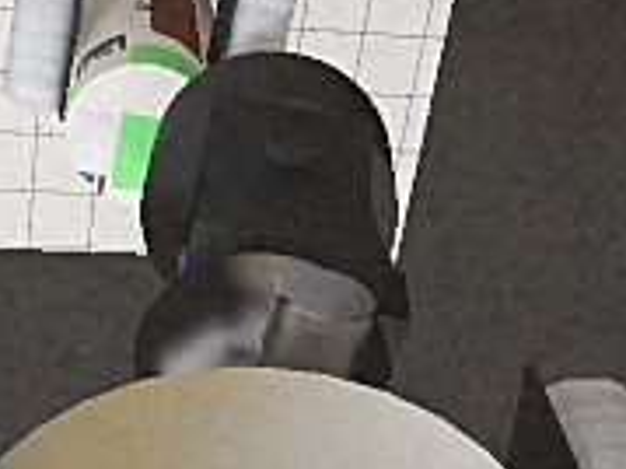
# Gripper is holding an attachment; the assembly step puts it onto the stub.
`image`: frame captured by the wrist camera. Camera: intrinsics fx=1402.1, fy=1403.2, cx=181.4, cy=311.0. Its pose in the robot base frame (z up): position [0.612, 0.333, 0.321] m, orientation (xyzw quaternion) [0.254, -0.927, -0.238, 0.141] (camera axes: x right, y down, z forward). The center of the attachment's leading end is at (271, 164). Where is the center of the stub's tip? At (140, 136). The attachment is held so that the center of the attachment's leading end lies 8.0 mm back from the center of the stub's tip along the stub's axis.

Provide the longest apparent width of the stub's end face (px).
152 px

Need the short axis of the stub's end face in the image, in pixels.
141 px

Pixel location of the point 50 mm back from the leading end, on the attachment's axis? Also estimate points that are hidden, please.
(257, 428)

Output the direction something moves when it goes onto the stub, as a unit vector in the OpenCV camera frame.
[-0.03, -0.50, 0.87]

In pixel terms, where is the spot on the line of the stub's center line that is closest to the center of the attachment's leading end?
(140, 165)

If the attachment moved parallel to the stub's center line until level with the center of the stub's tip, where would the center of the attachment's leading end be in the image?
(264, 135)

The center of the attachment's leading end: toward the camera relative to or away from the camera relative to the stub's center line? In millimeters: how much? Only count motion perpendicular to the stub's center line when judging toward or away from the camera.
away, 2 mm

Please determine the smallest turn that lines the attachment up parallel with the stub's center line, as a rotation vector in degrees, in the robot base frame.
[3, -5, 0]

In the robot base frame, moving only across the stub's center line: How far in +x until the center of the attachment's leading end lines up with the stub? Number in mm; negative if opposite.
+12

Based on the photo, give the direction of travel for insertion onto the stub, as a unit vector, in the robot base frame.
[-0.10, -0.04, -0.99]

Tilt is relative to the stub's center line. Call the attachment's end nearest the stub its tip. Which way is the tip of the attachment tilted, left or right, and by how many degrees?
Right, 6 degrees

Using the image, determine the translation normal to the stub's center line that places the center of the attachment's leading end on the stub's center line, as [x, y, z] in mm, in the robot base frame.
[11.7, 7.5, -1.5]

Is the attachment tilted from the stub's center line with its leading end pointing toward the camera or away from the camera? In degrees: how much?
away, 1°
